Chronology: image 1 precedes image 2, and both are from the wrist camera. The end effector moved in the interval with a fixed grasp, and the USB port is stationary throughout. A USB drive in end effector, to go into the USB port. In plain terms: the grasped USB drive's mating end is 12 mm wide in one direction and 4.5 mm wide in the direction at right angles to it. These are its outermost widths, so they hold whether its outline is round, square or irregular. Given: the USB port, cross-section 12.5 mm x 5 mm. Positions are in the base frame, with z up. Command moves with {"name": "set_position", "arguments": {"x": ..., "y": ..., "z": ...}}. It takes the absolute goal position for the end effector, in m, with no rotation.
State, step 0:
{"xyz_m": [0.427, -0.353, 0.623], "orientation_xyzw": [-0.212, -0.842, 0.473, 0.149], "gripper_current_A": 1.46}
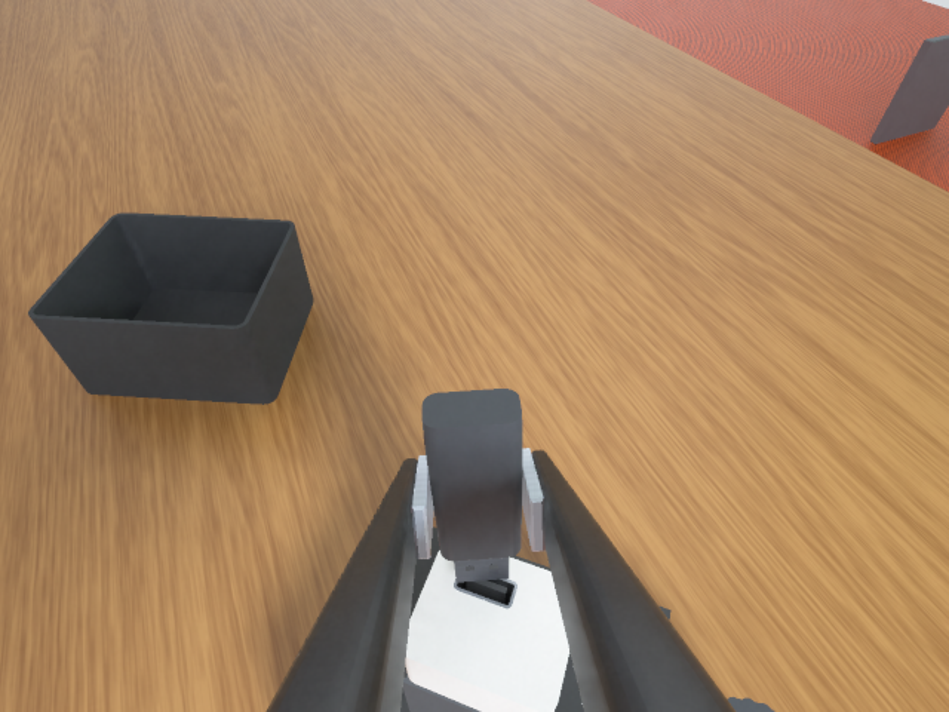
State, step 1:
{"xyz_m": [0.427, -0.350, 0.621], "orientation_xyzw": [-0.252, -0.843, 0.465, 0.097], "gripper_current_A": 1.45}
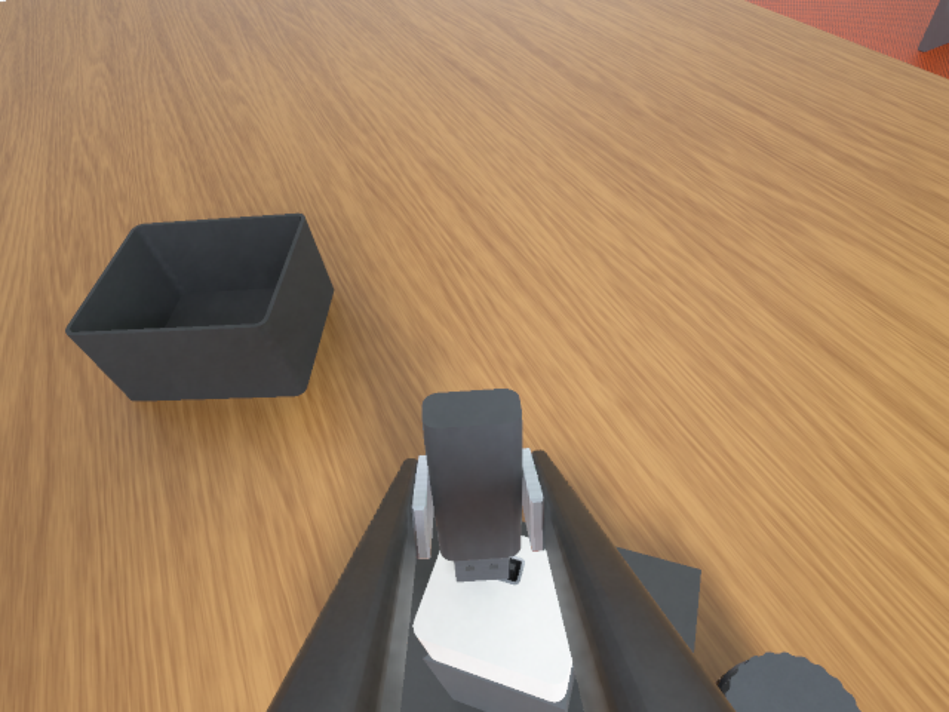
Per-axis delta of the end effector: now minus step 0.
[0.000, 0.003, -0.002]

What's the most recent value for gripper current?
1.45 A
